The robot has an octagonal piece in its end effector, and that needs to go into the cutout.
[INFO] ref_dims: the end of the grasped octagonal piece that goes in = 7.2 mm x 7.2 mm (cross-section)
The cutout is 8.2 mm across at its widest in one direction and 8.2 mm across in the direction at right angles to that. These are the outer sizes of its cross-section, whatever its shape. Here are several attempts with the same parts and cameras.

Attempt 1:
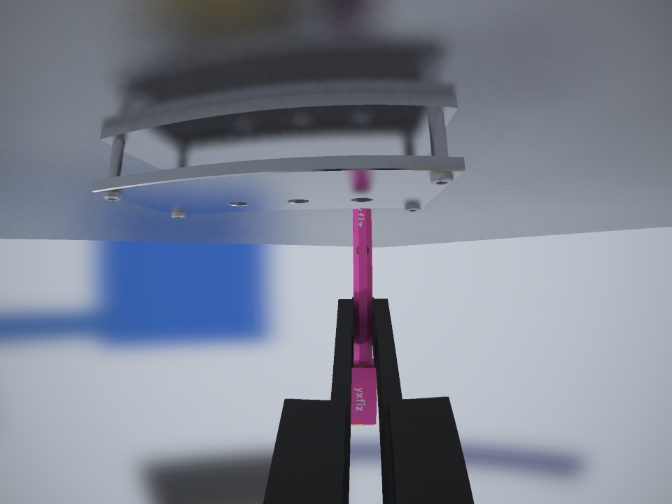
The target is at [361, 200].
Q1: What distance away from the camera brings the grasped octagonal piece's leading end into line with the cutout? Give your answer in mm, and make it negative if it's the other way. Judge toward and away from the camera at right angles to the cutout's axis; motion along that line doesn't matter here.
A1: 0

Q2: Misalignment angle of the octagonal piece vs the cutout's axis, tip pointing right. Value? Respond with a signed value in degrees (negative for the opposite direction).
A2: 0.0

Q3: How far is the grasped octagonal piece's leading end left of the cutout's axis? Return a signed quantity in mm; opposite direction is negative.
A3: 0

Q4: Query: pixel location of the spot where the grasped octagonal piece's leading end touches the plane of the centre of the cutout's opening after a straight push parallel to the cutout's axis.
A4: [361, 200]

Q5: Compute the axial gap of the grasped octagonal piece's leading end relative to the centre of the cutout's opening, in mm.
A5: 4

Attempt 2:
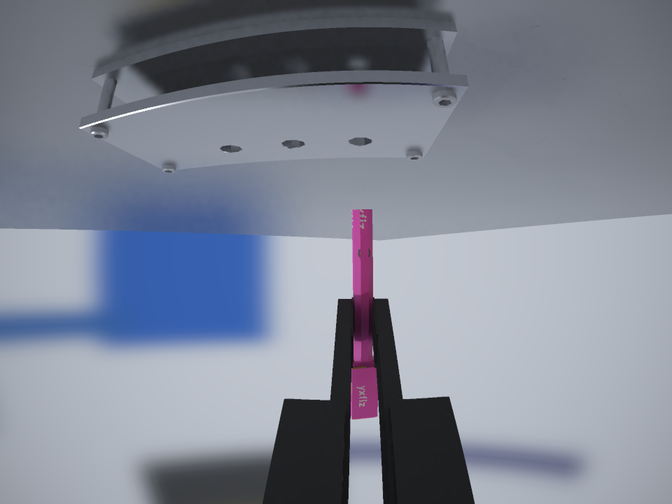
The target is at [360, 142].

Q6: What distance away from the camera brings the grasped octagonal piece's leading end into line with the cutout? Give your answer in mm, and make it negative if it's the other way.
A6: -5

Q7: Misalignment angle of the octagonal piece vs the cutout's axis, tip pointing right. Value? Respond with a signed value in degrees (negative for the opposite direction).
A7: 0.0

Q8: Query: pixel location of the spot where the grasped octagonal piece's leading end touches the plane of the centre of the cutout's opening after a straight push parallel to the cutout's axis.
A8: [360, 146]

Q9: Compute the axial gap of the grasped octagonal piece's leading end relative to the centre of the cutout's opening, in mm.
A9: 25

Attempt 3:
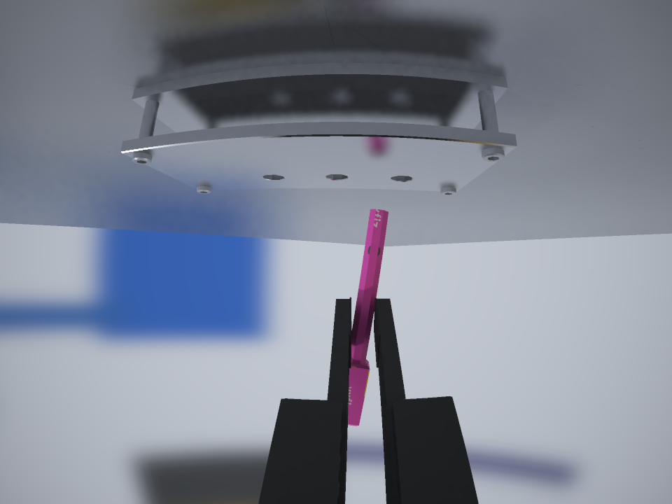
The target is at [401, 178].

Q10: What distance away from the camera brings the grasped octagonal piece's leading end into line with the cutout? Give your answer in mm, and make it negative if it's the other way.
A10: -3

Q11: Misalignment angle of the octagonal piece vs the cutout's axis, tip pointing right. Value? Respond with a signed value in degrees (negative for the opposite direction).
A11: 7.1

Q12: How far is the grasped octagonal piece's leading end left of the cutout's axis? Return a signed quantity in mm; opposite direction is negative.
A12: 9

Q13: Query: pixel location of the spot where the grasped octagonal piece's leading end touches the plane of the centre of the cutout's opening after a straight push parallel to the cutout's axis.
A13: [379, 181]

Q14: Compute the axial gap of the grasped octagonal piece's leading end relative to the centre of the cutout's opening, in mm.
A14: 12

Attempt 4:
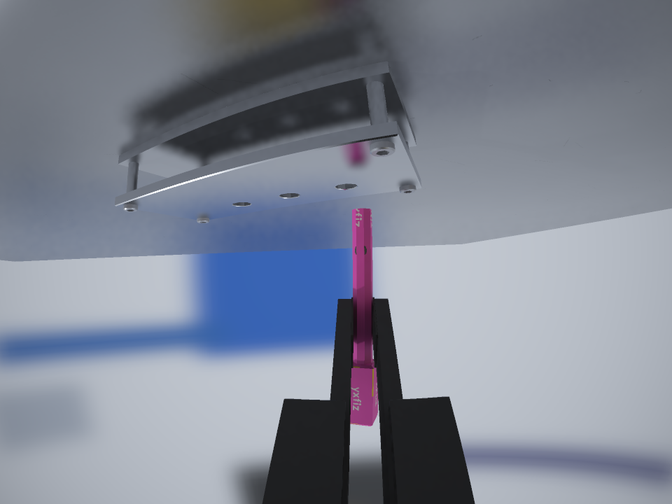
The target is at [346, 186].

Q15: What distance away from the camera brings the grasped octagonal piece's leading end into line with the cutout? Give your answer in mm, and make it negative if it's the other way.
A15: -1

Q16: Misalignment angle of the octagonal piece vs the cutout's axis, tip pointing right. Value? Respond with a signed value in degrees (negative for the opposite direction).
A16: 3.0

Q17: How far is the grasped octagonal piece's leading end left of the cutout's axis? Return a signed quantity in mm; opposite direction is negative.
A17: -5

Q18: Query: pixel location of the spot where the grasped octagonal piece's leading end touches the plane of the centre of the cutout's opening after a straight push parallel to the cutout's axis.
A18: [360, 186]

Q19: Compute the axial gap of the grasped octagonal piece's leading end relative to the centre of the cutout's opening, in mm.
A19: 9
